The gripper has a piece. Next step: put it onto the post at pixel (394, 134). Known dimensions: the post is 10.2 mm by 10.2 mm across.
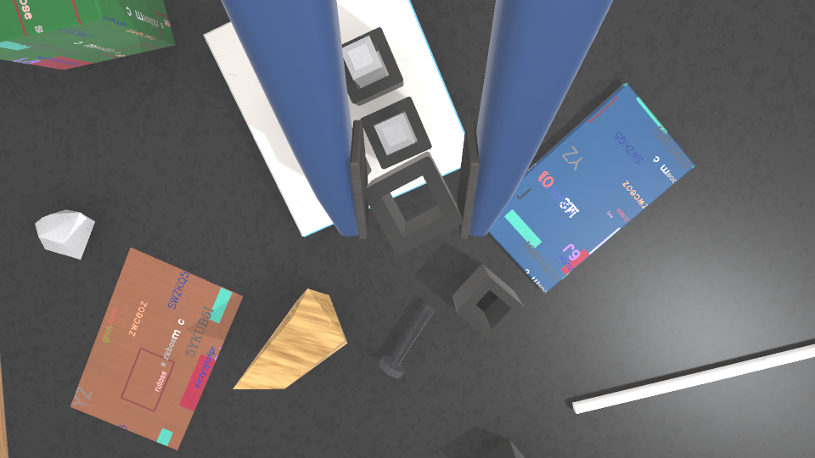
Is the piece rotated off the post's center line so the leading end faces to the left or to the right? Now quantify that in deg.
right, 2°
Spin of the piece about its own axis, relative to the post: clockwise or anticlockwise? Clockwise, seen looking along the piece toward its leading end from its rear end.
anticlockwise
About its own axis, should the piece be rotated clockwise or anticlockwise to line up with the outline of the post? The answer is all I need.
clockwise
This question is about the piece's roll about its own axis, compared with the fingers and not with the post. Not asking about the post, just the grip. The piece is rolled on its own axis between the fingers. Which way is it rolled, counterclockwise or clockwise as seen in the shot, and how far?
Counterclockwise, 28°
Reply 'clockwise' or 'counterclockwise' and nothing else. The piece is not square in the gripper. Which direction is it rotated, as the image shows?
counterclockwise
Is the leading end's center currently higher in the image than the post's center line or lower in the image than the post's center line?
lower
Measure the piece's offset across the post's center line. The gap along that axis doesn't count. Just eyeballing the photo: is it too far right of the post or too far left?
It's too far right.
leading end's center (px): [414, 195]
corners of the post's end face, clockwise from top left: [381, 129], [399, 121], [407, 139], [389, 147]
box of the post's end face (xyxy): [381, 121, 407, 147]
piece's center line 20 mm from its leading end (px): [412, 205]
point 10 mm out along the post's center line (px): [393, 134]
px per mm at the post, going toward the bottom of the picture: 3.2
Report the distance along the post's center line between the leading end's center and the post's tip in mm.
Can't tell exactly when looking along the axis: roughly 5 to 23 mm. A look from the side would help.
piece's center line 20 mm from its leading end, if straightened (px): [415, 204]
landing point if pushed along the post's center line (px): [413, 191]
